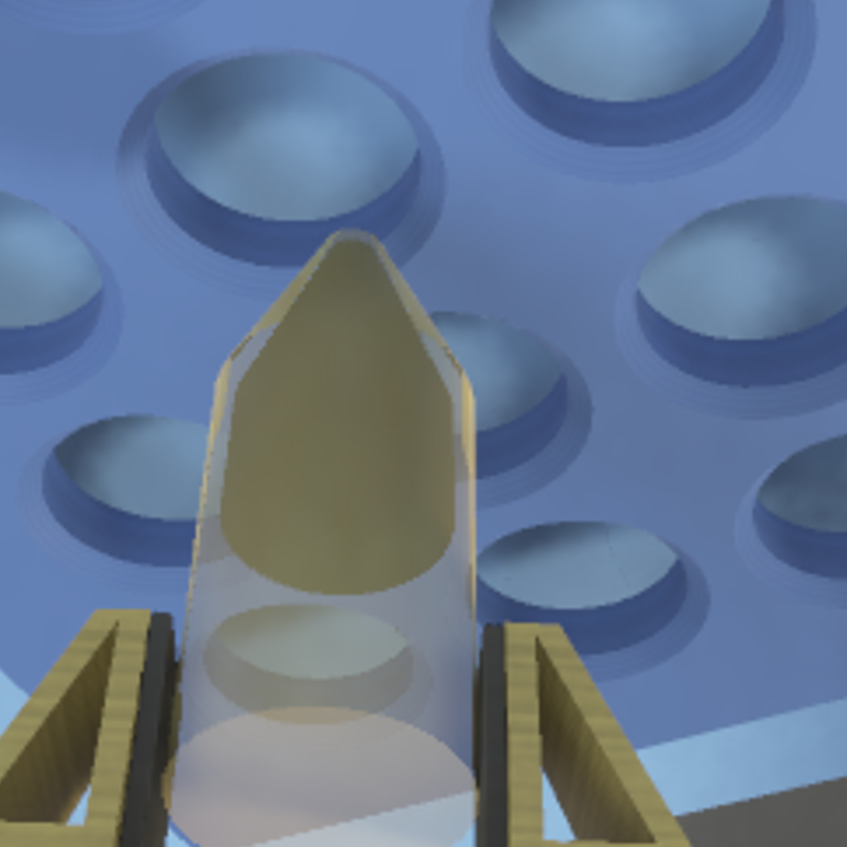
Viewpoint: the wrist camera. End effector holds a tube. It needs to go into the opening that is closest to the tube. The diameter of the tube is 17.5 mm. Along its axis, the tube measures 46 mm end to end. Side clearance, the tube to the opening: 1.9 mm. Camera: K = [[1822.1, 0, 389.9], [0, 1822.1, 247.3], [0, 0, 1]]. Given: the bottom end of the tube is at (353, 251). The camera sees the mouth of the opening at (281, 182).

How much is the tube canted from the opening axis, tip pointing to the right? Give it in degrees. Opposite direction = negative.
0

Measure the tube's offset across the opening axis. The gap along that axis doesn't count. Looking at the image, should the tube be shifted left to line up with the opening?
Yes

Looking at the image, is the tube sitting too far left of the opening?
No

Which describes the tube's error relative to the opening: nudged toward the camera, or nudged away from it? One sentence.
It's nudged away from the camera.

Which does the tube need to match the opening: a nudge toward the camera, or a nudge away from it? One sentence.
It needs a nudge toward the camera.
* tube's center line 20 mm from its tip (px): (341, 452)
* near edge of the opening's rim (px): (288, 69)
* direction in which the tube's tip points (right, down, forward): [0.02, -0.66, 0.75]
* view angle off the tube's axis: 42°
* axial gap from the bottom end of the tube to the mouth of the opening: 6.3 mm
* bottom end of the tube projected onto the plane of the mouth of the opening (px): (356, 196)
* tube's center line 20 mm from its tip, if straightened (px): (341, 454)
